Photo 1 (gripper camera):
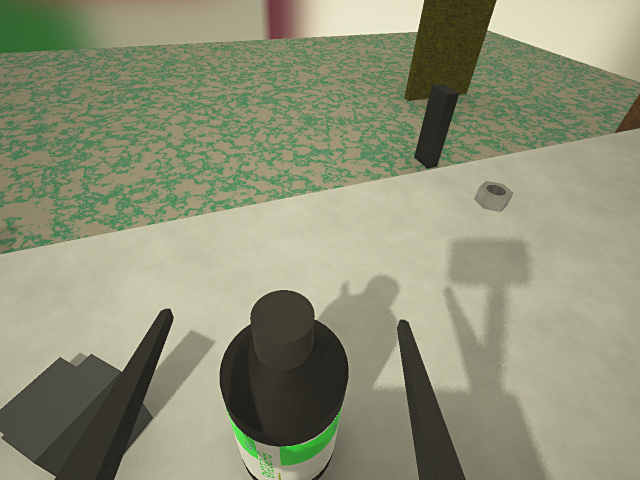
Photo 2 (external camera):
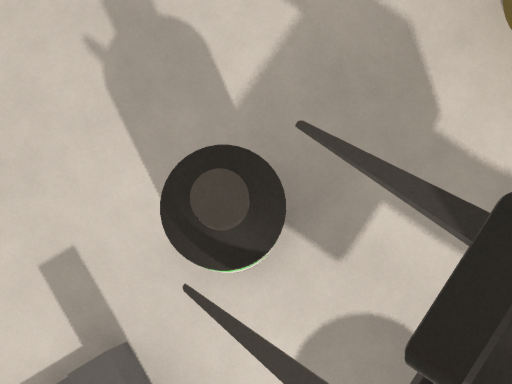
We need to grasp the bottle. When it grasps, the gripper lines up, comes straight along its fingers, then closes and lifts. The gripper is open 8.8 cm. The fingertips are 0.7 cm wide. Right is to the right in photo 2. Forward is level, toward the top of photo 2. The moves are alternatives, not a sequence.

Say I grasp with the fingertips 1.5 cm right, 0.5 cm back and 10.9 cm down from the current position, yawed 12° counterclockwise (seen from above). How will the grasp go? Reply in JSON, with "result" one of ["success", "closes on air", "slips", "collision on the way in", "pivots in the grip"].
{"result": "slips"}

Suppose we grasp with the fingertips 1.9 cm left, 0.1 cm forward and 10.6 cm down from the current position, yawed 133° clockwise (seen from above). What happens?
It's held firmly, and lifts cleanly.

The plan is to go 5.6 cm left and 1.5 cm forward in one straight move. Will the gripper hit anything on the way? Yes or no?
No
